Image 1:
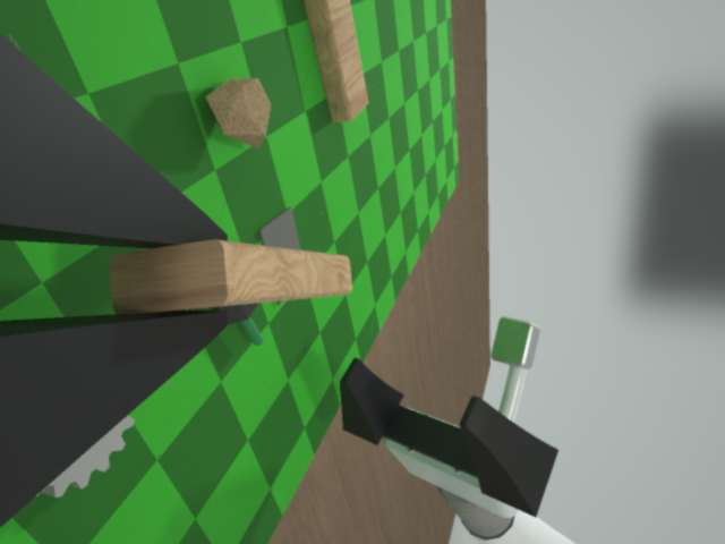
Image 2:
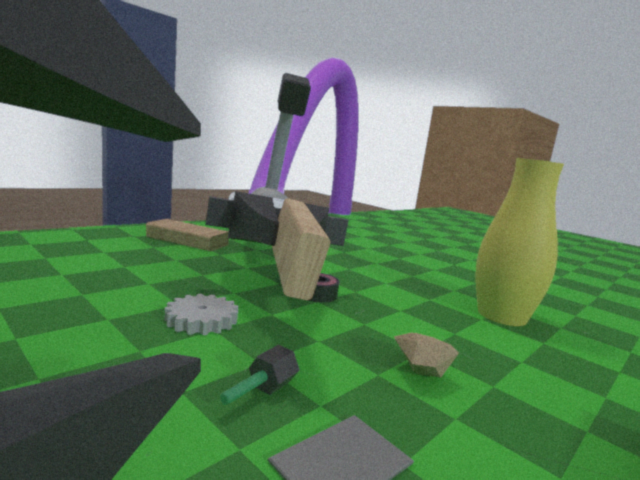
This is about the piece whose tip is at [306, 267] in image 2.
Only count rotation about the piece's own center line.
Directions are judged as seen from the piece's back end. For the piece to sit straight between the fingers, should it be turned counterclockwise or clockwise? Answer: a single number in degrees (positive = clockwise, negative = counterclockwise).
5.6
